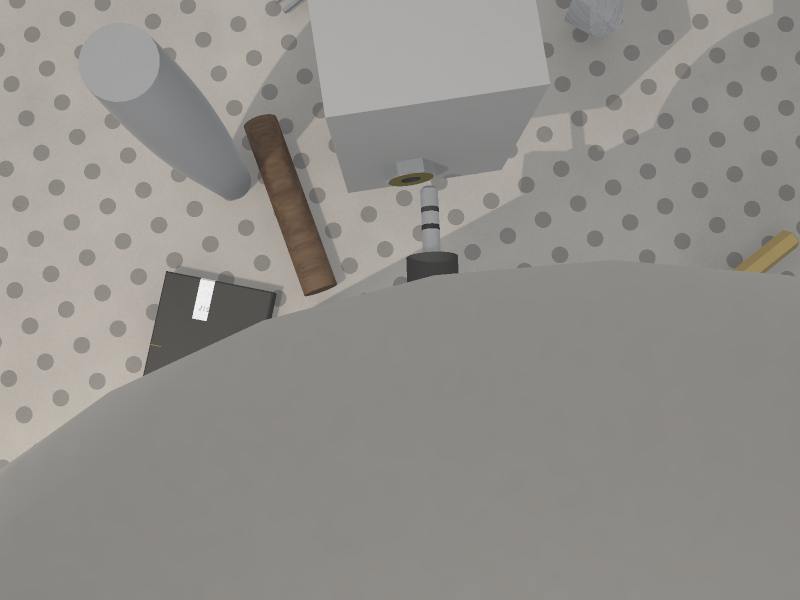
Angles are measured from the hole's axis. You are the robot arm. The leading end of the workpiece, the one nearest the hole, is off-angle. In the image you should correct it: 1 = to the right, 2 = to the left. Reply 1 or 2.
2
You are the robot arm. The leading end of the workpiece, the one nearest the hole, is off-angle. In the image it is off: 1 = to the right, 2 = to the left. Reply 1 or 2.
1
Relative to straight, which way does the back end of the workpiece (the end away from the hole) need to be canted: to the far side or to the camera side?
Far side
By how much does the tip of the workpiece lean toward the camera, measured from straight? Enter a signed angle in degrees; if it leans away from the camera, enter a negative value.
-4°
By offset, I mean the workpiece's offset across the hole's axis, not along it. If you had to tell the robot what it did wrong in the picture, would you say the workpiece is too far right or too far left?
I'd say it's too far right.
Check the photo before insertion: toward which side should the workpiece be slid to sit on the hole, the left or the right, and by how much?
The left, 3 mm
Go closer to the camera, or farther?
Closer.
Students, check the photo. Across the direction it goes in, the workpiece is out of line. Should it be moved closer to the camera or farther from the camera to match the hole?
Closer
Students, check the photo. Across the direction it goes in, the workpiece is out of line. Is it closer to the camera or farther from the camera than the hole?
Farther
